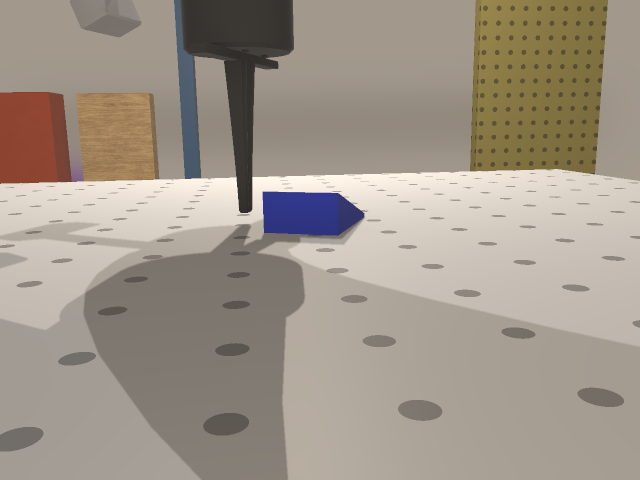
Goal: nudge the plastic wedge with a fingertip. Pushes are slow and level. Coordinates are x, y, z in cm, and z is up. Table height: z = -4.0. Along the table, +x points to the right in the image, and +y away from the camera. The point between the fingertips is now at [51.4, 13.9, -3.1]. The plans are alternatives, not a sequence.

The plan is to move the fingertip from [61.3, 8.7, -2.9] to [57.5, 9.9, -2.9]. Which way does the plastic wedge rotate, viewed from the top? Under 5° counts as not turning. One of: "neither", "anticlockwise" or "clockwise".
clockwise

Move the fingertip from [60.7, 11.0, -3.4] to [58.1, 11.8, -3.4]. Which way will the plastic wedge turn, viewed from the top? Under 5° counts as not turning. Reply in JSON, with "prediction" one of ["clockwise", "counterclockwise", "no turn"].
{"prediction": "no turn"}

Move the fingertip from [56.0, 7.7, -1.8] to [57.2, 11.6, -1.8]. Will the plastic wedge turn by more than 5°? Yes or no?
Yes

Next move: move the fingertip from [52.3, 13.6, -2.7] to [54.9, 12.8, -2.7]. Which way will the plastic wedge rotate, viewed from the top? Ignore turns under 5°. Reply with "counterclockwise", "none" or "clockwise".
none

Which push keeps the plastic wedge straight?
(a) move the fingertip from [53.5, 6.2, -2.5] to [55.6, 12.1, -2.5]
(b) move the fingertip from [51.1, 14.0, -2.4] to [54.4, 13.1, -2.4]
(b)

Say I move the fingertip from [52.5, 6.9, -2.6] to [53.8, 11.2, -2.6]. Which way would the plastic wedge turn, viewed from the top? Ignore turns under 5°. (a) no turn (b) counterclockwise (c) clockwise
c

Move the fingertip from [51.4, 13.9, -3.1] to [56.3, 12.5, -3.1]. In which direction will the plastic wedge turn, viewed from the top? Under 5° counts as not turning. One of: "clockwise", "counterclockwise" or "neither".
neither

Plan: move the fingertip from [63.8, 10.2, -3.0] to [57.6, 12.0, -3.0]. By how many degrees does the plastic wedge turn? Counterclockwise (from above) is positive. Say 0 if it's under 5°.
0

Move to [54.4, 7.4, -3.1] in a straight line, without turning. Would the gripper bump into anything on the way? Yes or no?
Yes

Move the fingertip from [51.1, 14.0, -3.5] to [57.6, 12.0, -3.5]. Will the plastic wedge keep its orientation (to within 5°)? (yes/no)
yes

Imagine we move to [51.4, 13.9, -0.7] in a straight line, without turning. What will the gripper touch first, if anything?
Nothing
